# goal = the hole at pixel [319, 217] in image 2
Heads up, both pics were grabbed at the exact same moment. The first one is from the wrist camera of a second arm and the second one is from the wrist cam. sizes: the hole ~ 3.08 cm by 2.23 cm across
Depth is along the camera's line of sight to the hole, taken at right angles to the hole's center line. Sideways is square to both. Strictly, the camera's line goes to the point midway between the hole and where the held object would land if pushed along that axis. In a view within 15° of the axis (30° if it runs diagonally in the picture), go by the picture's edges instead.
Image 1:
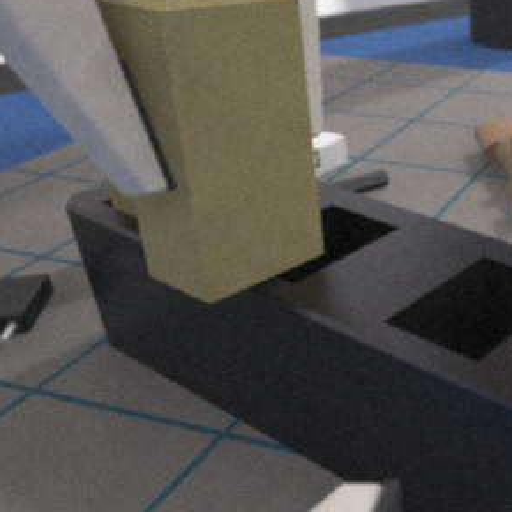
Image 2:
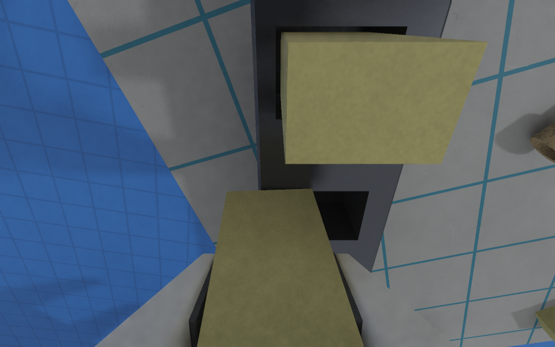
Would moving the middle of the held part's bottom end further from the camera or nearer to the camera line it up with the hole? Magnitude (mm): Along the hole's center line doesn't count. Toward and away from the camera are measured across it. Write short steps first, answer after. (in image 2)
Image 2: tip at (270, 212), hole at (319, 217)
Image 1: tip at (240, 264), hole at (315, 240)
Let g be the gap along the axis, d the offset away from image 2's camera, and s the offset to the right in image 2
s ≈ -16.8 mm
In image 2 it looks -4.7 mm out along the axis: 0.66 g + 0.74 d + 0.11 s = -4.7
In image 1 it looks -2.9 mm out along the axis: 0.89 g - 0.32 d + 0.31 s = -2.9
Solving: g = 0.9 mm, d = -4.7 mm
Final answer: Further, 4.7 mm
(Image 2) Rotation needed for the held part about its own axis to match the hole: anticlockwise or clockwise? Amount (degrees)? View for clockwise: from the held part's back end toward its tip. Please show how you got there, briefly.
Across its tip, its midline runs from (229, 214) to (309, 211)
Matched to the hole, that would run from (229, 214) to (309, 211)
So it's rolled about 0°
Final answer: 0°
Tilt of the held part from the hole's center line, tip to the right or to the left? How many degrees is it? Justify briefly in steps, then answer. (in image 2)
Tip at (270, 212)
30 mm back along its center line: (275, 292)
If it were straight, that would be at (267, 292)
The difference has a component of 7.2 px to the right
At about 4.14 px/mm, that's 7.2 / 4.14 = 1.7 mm
Its back end leans asin(1.7 / 30) = 3° that way, so its tip points to the left
Final answer: Left, 3°
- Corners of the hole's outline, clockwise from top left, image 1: (223, 254), (332, 204), (400, 227), (294, 284)
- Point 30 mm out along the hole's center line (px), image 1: (295, 110)
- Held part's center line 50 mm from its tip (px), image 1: (202, 13)
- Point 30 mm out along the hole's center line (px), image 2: (337, 295)
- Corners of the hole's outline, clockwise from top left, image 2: (275, 191), (369, 191), (357, 240), (275, 240)
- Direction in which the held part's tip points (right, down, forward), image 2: [-0.06, -0.51, 0.86]
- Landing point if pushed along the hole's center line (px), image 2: (270, 211)
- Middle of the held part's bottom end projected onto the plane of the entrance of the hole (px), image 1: (241, 268)
